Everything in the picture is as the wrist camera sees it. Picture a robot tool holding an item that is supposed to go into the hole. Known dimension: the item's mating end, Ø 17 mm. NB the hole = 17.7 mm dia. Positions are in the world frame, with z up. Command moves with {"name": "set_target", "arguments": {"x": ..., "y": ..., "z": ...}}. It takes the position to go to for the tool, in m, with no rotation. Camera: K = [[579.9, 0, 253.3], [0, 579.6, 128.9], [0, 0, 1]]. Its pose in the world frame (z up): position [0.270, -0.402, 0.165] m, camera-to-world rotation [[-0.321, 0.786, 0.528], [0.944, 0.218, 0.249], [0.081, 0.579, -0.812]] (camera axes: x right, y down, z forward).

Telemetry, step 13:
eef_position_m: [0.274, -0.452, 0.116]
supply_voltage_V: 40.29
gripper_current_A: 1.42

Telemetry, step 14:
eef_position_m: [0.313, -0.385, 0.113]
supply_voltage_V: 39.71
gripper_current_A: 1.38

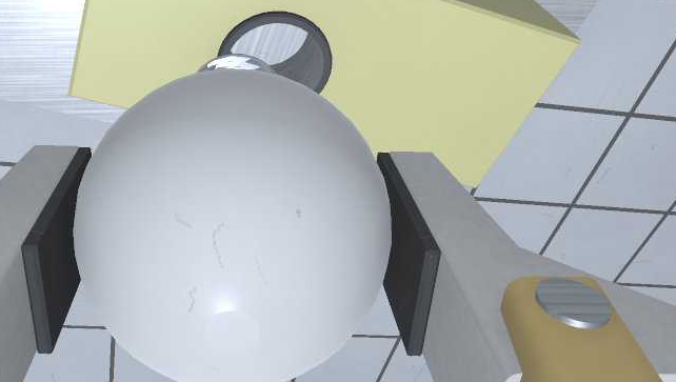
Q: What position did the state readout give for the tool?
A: [0.313, -0.385, 0.113]
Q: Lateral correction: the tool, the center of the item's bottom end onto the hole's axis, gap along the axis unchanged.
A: {"name": "set_target", "arguments": {"x": 0.310, "y": -0.378, "z": 0.113}}
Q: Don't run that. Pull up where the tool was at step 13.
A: [0.274, -0.452, 0.116]
